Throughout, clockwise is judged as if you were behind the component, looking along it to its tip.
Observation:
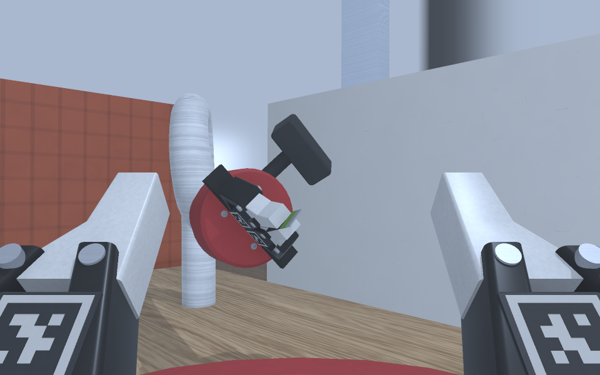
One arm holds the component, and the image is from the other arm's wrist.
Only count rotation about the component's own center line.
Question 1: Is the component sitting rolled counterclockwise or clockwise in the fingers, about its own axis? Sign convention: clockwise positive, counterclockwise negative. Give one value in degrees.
0.0

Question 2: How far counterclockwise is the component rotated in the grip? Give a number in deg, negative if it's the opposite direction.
0.0
